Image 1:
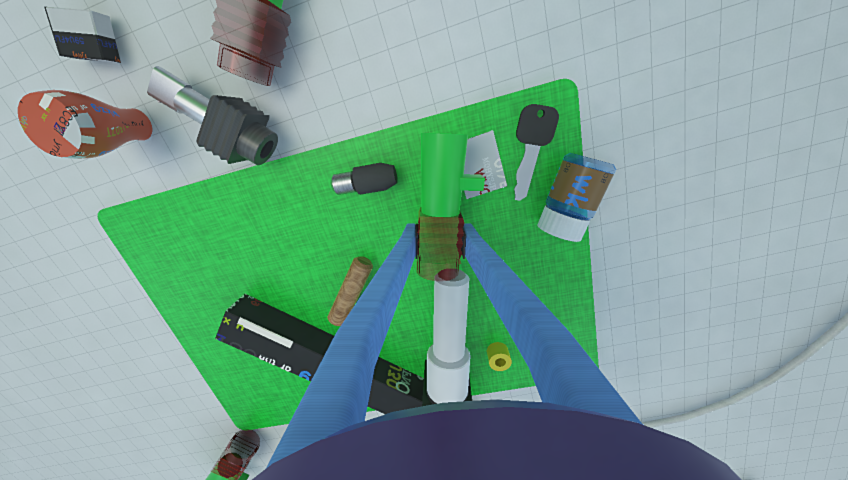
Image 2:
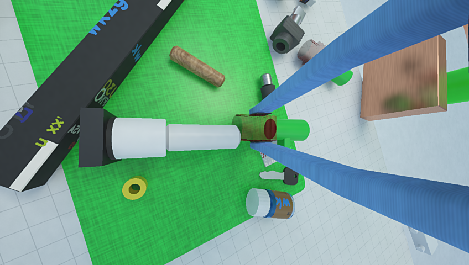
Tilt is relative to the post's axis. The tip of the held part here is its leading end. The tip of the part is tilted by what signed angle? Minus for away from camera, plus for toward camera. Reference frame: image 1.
+2°
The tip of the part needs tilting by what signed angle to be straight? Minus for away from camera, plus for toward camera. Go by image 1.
-2°
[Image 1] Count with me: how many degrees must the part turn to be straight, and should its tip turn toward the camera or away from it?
2 degrees, away from the camera.
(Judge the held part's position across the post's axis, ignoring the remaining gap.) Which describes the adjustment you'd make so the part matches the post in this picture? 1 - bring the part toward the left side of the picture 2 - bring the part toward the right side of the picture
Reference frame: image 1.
2
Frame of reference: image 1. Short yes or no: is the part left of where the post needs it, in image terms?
Yes
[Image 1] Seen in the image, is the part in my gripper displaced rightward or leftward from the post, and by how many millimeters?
Leftward, 8 mm
